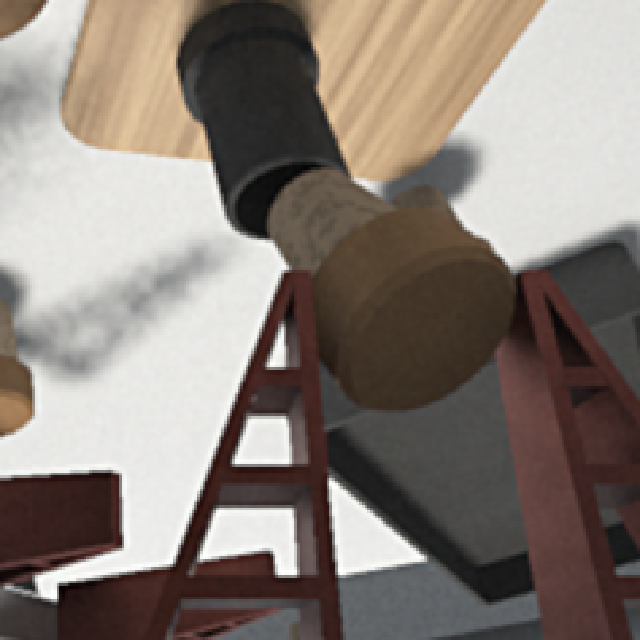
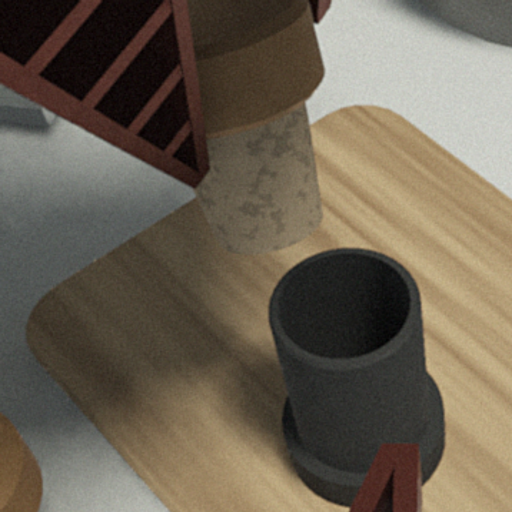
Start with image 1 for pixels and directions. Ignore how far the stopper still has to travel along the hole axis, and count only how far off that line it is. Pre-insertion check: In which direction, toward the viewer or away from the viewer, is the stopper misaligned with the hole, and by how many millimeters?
Toward the viewer, 8.4 mm

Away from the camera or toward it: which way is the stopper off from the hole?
toward

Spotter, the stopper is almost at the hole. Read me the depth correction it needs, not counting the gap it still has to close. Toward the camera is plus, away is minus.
-8.4 mm

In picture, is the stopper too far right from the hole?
Yes

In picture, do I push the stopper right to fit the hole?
No

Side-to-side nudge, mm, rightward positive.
-2.5 mm

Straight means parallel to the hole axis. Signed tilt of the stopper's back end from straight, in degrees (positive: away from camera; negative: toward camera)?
-12°

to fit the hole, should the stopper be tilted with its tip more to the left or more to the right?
right

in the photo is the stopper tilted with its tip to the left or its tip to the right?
left
